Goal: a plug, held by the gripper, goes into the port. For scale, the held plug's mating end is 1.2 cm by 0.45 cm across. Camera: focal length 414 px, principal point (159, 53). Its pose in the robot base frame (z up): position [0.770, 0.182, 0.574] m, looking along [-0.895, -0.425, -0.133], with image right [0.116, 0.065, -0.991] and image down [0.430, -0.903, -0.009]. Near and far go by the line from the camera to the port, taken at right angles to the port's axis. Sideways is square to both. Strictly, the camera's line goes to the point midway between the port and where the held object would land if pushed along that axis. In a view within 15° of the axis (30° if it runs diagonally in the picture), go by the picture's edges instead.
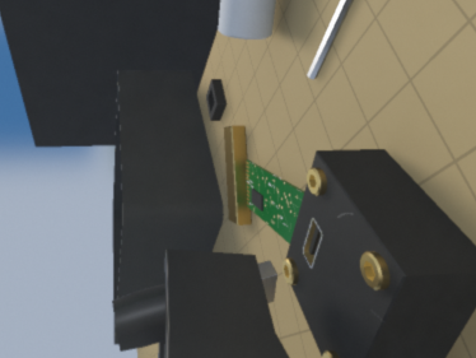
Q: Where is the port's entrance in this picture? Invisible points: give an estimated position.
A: (312, 243)

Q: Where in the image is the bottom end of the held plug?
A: (272, 280)

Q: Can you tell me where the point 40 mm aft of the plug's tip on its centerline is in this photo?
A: (127, 322)

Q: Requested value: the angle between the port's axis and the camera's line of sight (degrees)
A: 64.3°

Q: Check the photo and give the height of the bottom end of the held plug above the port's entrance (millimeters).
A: 10 mm

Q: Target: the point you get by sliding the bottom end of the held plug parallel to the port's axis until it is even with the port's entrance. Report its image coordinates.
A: (306, 278)

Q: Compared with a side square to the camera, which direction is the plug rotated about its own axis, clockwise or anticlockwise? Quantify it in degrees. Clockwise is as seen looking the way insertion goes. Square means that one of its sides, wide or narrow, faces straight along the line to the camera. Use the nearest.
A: anticlockwise, 29.2°

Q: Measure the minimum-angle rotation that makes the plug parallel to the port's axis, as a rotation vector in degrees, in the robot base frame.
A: [-7, -7, 0]

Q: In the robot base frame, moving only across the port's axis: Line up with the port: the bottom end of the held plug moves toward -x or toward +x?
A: -x

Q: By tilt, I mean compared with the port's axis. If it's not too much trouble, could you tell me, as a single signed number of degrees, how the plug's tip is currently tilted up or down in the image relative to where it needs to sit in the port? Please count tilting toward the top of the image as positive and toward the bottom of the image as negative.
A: +10.2°

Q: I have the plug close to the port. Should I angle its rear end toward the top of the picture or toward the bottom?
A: Top

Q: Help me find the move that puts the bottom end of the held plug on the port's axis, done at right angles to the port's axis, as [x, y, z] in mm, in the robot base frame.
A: [-1.9, 11.5, 0.0]

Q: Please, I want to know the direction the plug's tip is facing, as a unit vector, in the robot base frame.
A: [-0.13, 0.13, -0.98]

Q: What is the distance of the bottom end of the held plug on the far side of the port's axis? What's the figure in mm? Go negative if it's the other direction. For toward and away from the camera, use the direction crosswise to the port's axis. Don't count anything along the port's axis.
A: +8

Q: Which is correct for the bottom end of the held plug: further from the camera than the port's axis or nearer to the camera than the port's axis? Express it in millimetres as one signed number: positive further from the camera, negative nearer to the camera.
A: +8
